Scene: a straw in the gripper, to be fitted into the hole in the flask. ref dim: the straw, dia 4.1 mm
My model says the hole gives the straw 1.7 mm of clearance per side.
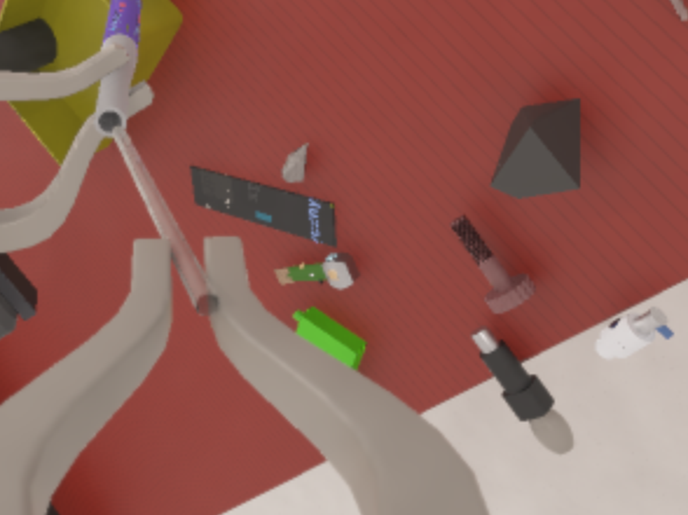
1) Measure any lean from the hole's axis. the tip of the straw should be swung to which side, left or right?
right

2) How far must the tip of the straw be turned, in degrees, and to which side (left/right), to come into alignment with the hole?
8 degrees, right

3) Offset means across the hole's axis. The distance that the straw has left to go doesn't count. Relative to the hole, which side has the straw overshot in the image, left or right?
Right

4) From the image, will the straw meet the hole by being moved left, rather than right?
Yes

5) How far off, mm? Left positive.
-3.0 mm

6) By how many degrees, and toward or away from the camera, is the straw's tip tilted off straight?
12 degrees, away from the camera.

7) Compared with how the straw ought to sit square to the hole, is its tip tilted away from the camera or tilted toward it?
Away from the camera
